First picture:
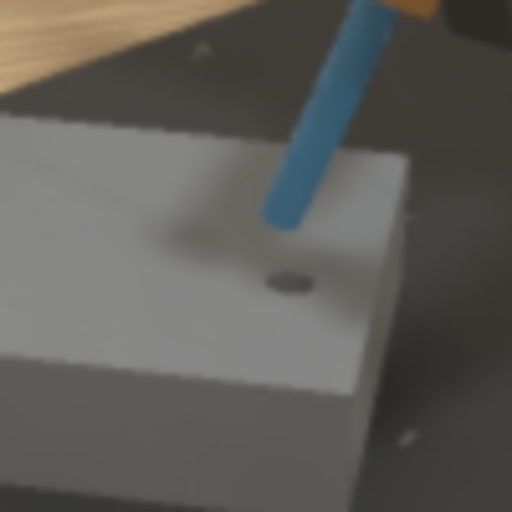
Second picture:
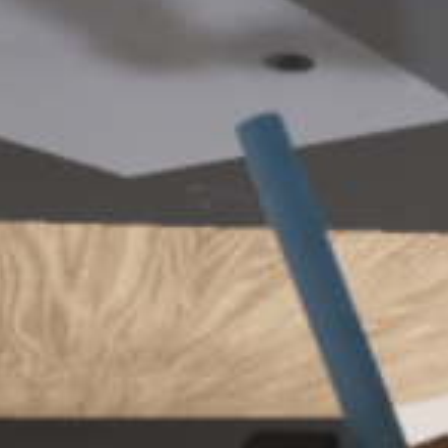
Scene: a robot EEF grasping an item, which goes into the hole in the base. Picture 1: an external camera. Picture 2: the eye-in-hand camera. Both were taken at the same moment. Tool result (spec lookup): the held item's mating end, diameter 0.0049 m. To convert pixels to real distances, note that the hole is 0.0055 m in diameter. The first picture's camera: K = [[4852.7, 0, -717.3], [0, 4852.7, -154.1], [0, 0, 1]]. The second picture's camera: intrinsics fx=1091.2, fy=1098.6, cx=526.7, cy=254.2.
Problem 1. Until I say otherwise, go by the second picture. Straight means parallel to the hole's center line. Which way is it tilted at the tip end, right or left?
left
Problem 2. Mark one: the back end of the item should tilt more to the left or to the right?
left
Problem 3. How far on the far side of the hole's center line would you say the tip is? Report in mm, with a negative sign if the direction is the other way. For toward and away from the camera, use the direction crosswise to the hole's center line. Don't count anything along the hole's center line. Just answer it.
-1.0
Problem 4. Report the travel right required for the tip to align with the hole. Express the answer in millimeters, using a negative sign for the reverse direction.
3.0
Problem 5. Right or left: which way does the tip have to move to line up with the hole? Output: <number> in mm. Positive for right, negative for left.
3.0
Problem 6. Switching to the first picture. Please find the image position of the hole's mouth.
[290, 283]
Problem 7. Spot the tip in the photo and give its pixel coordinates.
[281, 215]
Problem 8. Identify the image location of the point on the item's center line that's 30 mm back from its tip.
[370, 20]
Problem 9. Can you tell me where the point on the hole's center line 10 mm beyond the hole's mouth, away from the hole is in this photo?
[294, 204]
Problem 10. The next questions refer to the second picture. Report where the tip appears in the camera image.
[258, 123]
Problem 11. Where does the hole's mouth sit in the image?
[289, 63]
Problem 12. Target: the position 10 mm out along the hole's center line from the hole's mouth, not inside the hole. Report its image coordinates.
[286, 154]
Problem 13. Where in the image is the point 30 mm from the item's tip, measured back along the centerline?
[363, 397]
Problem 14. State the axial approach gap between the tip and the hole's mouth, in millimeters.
7.1 mm
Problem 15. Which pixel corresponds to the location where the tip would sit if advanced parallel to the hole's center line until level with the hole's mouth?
[260, 57]
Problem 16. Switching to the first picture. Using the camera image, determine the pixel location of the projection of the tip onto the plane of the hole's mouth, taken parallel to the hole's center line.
[278, 271]
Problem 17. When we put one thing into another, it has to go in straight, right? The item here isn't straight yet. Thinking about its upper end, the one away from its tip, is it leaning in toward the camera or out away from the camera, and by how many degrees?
In toward the camera, 13.4 degrees.
